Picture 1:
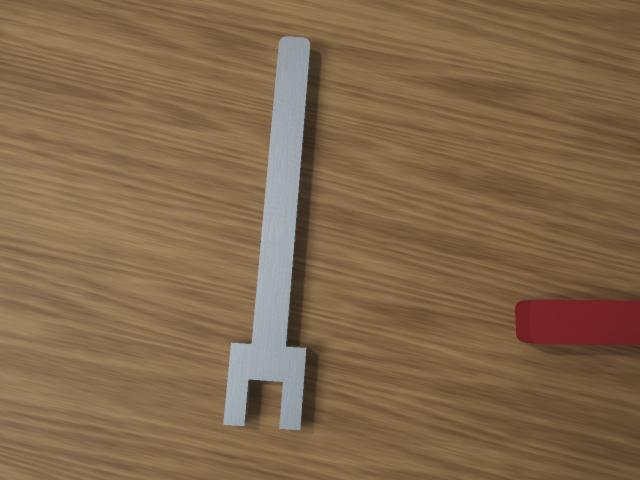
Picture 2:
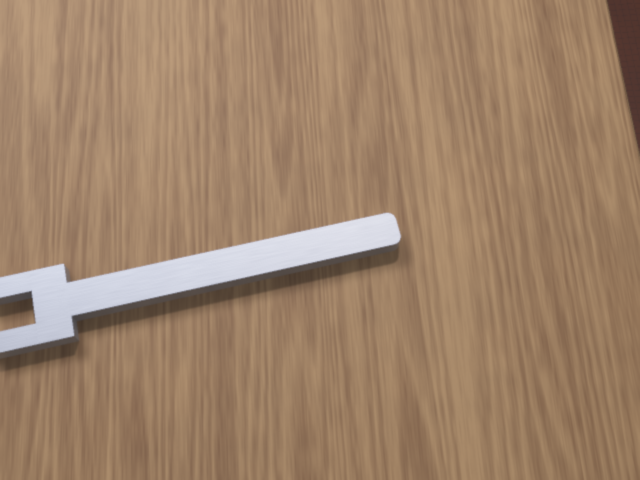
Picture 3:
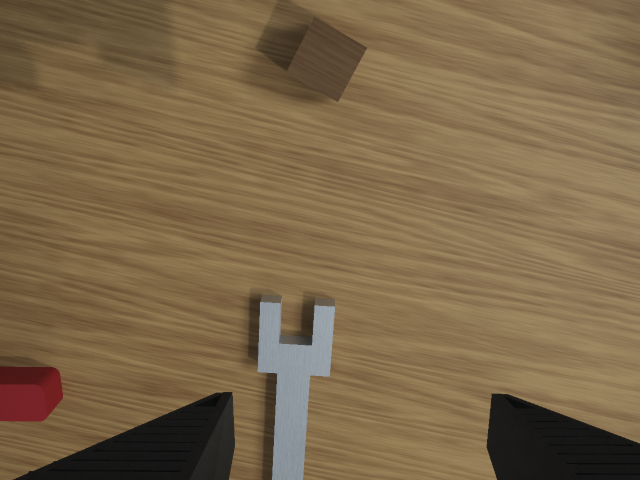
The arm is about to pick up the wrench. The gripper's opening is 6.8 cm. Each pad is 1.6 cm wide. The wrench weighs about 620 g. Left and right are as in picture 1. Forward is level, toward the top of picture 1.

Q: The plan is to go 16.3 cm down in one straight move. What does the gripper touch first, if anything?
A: Nothing
